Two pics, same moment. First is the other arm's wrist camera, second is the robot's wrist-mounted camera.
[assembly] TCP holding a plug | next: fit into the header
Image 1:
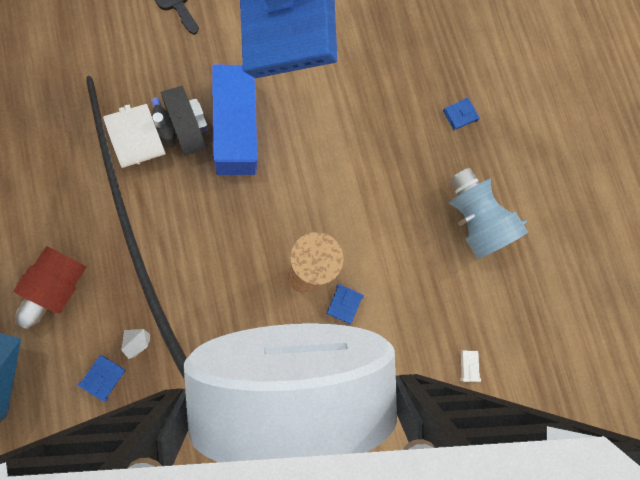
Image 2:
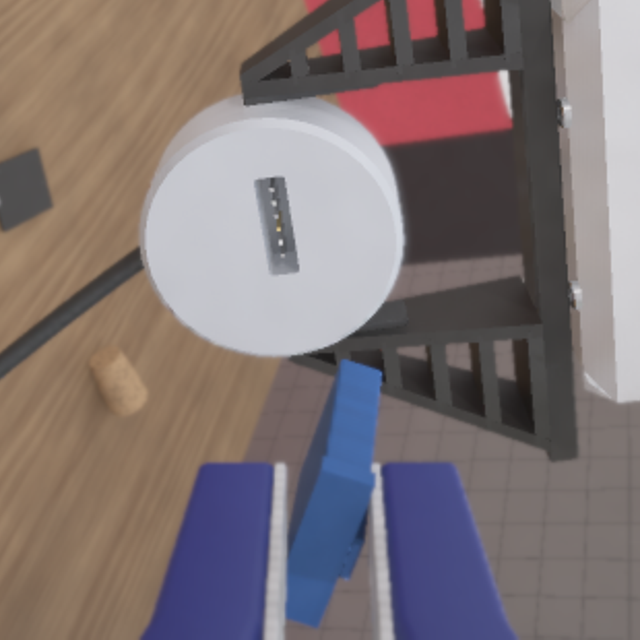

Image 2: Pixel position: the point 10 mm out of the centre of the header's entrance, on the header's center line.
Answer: x=274, y=253
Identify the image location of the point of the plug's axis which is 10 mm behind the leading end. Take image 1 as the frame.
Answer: x=287, y=15
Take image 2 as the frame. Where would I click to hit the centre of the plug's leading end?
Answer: x=339, y=424
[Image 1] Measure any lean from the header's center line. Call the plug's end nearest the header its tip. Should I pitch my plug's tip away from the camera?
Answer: Yes.
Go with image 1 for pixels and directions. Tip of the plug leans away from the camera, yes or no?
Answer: No
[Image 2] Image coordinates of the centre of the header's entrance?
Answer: x=277, y=226
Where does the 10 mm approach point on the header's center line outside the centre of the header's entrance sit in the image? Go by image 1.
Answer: x=303, y=303
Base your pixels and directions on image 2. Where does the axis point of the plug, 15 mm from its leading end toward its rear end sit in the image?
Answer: x=326, y=509
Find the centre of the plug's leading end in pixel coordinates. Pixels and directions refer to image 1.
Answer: x=289, y=67
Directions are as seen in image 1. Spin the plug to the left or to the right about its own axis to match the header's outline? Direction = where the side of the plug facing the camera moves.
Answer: right
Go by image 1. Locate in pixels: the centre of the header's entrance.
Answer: x=305, y=348
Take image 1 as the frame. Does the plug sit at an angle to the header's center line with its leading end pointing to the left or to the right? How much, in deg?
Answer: 0 degrees
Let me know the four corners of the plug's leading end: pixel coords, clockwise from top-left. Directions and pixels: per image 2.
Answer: x=341, y=356, x=382, y=370, x=337, y=487, x=298, y=475
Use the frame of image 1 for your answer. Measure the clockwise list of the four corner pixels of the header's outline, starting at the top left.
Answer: x=264, y=347, x=346, y=342, x=348, y=349, x=262, y=354
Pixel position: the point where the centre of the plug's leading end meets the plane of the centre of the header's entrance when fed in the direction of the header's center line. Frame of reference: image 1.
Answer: x=305, y=362
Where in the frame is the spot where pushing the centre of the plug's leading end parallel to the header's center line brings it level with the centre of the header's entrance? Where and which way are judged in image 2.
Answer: x=334, y=220
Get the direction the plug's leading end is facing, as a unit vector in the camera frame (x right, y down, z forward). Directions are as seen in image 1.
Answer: [0.05, 1.00, -0.03]
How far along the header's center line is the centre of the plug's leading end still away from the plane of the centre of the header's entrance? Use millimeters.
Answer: 57 mm
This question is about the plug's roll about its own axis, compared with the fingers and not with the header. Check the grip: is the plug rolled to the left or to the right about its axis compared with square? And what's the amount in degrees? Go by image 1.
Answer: left, 17 degrees
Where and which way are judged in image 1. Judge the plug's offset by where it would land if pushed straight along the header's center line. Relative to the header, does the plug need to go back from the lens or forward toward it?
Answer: Back from the lens, 10 mm.
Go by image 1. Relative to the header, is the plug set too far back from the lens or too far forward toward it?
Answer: Too far forward toward the lens, 10 mm.
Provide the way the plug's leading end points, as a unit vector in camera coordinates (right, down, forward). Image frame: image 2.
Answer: [0.12, -0.36, 0.93]
